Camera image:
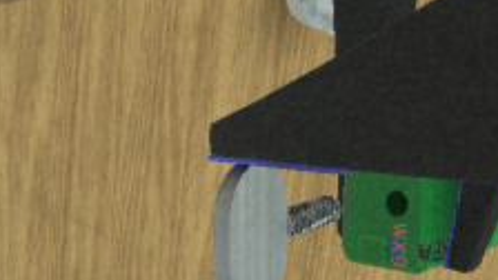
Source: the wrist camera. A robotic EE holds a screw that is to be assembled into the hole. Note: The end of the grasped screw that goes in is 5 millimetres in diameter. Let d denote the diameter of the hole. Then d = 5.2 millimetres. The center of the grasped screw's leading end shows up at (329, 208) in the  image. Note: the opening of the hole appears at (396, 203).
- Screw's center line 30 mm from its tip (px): (230, 242)
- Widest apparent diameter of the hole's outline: 27 px
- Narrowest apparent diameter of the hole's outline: 22 px
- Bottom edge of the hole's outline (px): (399, 216)
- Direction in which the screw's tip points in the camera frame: [0.57, -0.02, 0.82]
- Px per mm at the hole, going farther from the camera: 4.2
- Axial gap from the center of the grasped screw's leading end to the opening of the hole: 20.7 mm
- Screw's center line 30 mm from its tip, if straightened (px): (200, 231)
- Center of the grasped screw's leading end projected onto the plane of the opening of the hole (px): (397, 195)
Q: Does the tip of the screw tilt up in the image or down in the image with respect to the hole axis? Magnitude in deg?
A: Up, 4°
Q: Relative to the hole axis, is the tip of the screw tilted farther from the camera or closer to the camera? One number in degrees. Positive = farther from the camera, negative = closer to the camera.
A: +10
